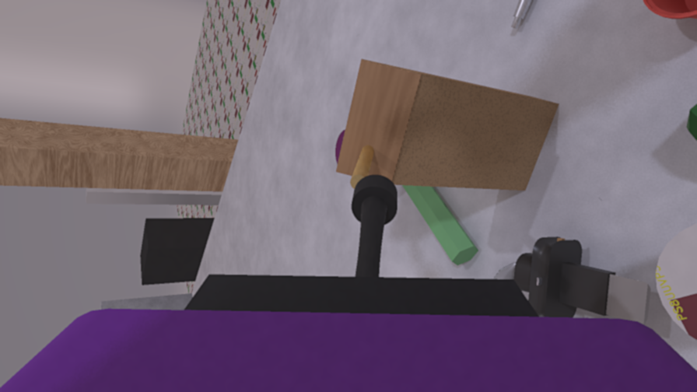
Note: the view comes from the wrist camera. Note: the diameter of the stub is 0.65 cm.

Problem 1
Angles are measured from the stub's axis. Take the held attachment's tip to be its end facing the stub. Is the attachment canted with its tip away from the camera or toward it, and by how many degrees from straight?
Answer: Tip toward the camera, 9°
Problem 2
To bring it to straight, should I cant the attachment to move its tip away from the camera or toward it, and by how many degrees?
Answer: Tip away from the camera, 9°
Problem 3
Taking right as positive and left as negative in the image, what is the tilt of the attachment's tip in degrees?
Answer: -2°
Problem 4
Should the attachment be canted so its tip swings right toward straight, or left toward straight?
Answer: Right
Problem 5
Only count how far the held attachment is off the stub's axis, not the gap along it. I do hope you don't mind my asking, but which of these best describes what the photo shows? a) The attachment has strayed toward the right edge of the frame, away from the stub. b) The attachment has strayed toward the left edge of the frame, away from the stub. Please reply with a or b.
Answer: a
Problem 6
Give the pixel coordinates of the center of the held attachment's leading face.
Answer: [375, 194]
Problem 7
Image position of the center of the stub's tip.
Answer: [358, 182]
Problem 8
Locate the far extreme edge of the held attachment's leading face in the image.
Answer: [370, 212]
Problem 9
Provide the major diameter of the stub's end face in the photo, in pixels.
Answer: 16 px
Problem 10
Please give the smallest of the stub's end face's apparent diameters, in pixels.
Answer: 15 px
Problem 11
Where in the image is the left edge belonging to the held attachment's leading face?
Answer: [354, 189]
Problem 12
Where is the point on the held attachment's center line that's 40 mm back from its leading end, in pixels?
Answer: [369, 257]
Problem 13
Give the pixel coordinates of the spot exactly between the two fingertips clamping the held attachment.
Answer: [359, 330]
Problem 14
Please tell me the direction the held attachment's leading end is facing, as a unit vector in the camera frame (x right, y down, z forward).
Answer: [0.10, -0.46, 0.88]
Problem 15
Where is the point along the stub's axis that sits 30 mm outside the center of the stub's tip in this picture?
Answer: [350, 207]
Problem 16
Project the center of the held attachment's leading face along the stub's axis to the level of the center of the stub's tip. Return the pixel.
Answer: [377, 184]
